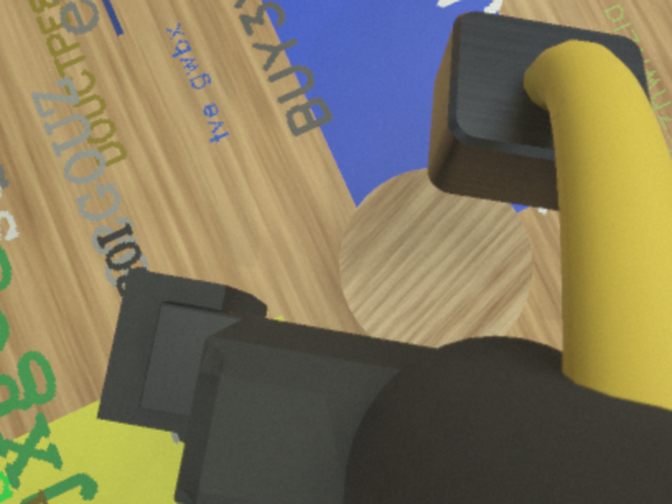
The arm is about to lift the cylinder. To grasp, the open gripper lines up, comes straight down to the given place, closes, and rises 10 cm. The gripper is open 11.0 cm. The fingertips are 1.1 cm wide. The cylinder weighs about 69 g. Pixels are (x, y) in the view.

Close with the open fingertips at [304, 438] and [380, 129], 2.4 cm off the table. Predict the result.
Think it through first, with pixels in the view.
Way in: clear.
The fingers overlap it by 1.2 cm from their tips.
They only catch its edge, so the first finger pushes it aside.
Answer: A finger catches its edge, and pushes it aside.
